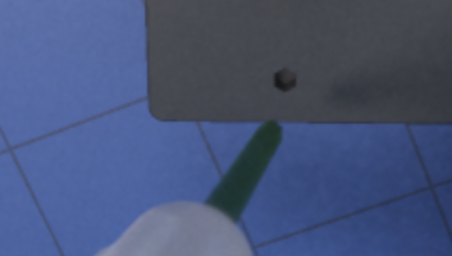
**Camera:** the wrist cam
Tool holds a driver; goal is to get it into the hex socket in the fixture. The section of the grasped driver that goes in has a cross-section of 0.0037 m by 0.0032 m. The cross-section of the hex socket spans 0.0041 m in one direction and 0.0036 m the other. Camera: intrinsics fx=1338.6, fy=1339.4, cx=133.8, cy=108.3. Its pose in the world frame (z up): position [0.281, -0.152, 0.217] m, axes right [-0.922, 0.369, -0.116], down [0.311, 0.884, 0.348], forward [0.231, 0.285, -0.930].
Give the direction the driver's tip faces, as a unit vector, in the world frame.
[0.02, 0.24, -0.97]
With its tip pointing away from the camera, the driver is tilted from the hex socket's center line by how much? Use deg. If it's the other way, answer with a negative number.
+13
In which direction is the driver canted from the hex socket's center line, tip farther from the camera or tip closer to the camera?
farther
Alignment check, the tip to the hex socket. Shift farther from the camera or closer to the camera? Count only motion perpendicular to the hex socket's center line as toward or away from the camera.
farther
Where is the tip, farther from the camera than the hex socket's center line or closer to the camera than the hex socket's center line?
closer
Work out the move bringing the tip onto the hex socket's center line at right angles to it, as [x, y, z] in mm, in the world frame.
[-0.4, 3.5, 0.0]
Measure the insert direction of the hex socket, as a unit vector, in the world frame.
[0.00, 0.00, -1.00]
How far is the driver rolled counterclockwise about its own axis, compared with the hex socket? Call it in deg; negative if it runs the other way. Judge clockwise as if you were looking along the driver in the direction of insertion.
+1
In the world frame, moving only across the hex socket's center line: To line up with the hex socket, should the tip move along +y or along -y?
+y
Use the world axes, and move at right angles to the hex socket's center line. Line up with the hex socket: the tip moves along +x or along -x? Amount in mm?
0 mm
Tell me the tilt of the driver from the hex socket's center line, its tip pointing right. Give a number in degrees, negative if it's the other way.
+4
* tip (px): (270, 132)
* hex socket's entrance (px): (285, 80)
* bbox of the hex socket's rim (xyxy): [273, 68, 296, 91]
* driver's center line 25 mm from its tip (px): (252, 162)
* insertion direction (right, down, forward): [0.12, -0.35, 0.93]
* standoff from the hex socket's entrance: 31 mm
